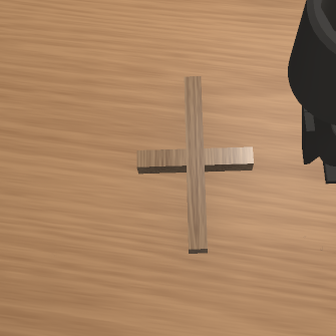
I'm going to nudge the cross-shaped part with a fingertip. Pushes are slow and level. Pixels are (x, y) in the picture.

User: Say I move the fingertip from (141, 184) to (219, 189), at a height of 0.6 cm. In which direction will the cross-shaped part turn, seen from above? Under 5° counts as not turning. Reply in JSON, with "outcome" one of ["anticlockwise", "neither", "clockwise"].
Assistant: {"outcome": "anticlockwise"}
